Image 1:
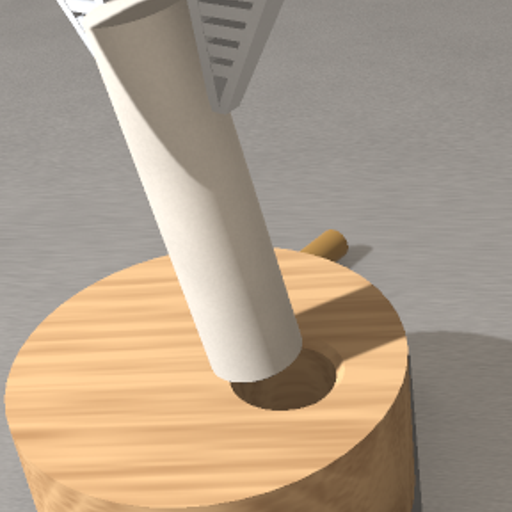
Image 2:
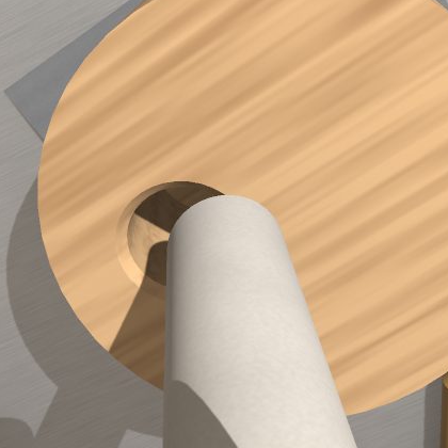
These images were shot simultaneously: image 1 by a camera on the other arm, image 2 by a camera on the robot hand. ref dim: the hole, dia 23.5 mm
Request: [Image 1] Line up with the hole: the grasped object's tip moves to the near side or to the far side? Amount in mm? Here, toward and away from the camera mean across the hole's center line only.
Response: Near side, 6 mm

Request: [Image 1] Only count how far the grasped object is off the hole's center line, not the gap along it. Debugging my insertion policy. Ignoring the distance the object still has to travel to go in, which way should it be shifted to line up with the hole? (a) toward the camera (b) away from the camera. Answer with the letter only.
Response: a

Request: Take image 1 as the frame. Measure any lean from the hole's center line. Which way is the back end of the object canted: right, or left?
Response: It's canted left.

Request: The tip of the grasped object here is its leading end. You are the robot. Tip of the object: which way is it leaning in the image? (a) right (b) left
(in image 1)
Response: a

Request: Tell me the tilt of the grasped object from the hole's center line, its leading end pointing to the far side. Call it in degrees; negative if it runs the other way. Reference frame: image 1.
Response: -3

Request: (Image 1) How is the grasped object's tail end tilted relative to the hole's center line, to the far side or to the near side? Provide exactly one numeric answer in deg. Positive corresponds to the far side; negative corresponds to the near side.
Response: 3
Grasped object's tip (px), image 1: (257, 354)
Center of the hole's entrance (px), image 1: (286, 371)
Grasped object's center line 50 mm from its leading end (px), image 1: (195, 175)
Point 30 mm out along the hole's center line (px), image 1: (272, 266)
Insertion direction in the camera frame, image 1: [0.14, 0.83, 0.53]
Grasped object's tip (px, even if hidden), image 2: (225, 247)
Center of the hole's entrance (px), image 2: (184, 244)
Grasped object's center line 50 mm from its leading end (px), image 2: (251, 407)
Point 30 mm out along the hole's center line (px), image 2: (160, 334)
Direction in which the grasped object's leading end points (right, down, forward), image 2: [-0.15, -0.26, 0.95]
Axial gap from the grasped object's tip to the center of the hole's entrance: 2 mm
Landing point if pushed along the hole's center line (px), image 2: (226, 243)
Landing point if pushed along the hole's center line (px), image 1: (258, 360)

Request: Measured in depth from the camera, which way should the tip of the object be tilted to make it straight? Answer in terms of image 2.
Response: Toward the camera
